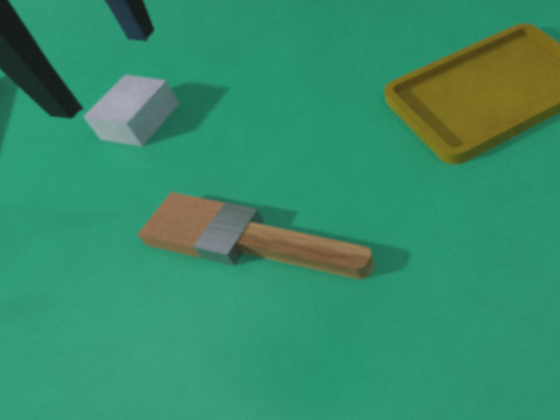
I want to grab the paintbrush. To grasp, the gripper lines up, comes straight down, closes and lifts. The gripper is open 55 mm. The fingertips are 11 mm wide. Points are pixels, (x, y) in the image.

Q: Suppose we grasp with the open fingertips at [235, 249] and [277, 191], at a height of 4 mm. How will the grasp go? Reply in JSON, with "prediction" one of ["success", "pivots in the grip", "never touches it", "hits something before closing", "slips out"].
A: {"prediction": "hits something before closing"}
